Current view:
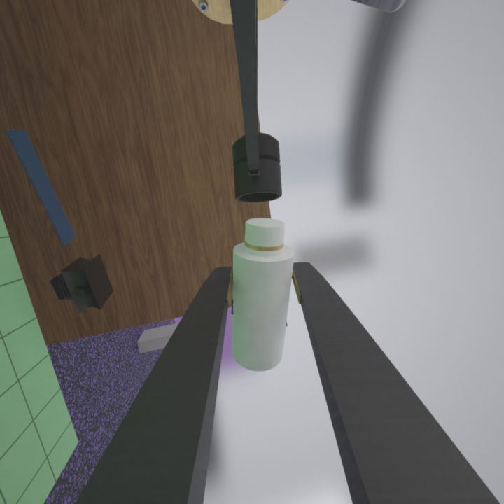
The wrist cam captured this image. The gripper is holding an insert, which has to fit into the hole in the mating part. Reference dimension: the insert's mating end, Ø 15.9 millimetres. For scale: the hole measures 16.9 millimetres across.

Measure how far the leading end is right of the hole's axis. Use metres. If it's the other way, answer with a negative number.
0.0022

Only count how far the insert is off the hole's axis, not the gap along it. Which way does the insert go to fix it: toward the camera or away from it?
Away from the camera, 9.8 mm.

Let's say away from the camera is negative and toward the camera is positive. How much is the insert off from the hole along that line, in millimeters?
+9.8 mm

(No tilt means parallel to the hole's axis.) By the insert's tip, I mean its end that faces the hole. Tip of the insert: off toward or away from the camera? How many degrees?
Toward, 19.7°

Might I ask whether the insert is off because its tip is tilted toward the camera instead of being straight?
Yes
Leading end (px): (265, 222)
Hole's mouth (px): (258, 197)
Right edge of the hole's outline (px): (277, 196)
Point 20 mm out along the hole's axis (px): (261, 243)
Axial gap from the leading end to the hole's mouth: 0.0121 m
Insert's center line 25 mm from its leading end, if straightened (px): (269, 284)
